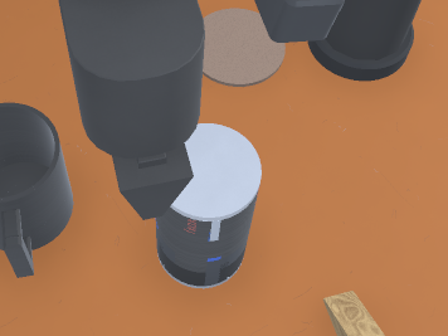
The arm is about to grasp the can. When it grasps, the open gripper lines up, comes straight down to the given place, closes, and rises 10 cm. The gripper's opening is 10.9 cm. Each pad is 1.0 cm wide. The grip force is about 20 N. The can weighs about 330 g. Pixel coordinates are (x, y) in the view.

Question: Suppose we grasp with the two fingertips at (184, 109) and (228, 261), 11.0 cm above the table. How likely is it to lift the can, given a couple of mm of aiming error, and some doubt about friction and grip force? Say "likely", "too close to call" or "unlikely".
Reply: likely
